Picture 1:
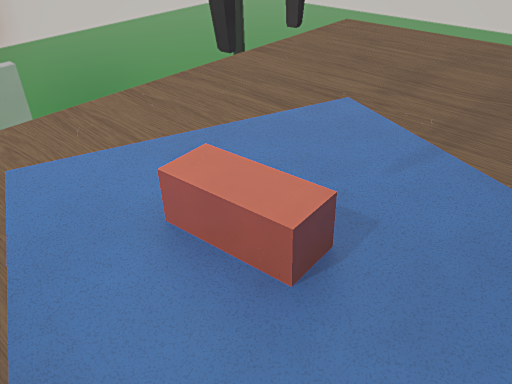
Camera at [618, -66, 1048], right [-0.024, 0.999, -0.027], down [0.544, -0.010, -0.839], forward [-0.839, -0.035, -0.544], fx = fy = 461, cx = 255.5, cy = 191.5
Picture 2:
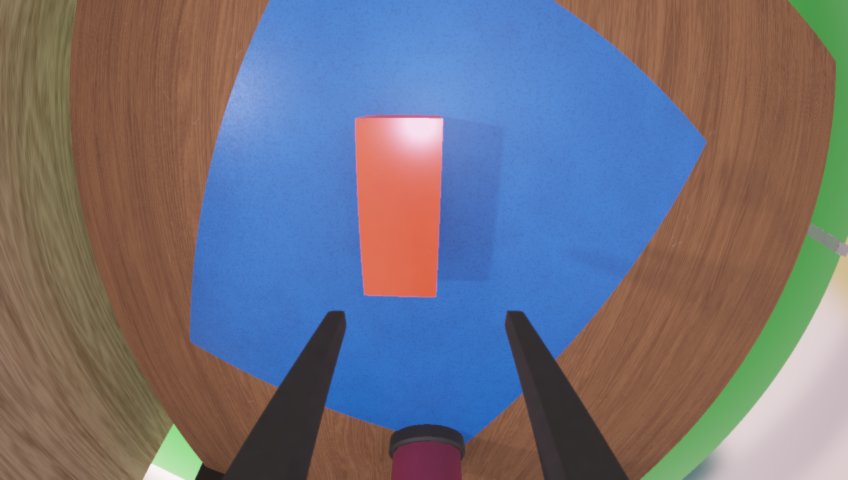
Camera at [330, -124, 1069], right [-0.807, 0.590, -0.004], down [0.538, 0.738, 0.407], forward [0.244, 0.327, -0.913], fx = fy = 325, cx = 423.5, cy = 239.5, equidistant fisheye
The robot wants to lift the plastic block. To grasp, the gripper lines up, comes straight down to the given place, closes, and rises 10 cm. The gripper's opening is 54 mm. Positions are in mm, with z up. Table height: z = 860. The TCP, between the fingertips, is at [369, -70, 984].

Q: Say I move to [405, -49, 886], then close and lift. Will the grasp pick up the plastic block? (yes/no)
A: yes

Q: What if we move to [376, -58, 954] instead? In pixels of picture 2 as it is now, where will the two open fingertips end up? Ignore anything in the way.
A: [366, 301] and [491, 301]

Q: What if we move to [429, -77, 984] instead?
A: [239, 362] and [359, 375]

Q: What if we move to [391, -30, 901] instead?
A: [392, 293] and [478, 293]

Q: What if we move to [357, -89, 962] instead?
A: [348, 230] and [496, 230]
